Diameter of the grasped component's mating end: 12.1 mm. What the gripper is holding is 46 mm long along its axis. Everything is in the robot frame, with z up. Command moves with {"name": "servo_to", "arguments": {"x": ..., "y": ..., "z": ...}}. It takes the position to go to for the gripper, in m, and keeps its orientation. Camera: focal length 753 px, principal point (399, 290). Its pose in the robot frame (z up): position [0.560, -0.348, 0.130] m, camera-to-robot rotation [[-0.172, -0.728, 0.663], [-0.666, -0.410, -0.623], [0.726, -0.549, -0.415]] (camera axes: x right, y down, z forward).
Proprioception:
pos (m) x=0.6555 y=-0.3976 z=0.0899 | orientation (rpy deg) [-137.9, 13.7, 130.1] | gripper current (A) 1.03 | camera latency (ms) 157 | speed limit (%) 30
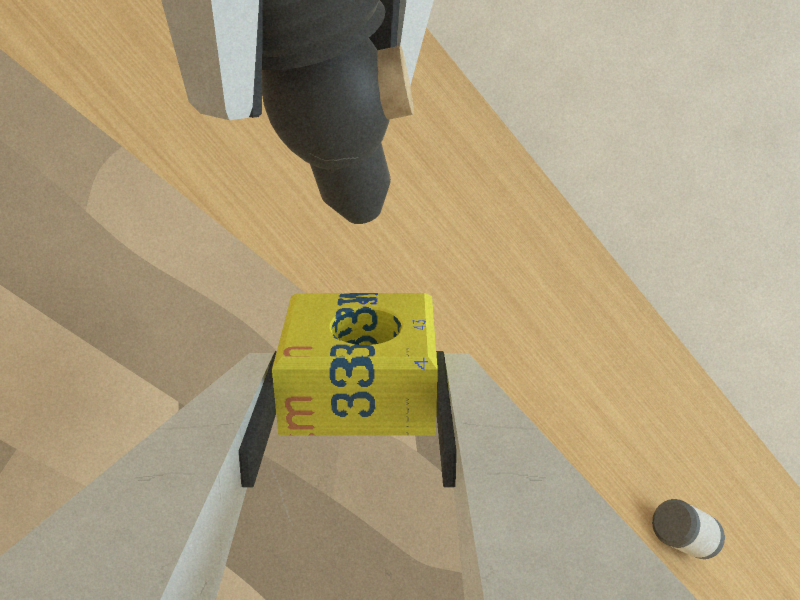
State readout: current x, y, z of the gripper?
x=0.6555 y=-0.3976 z=0.0899
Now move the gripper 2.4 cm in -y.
{"name": "servo_to", "arguments": {"x": 0.6555, "y": -0.4216, "z": 0.0899}}
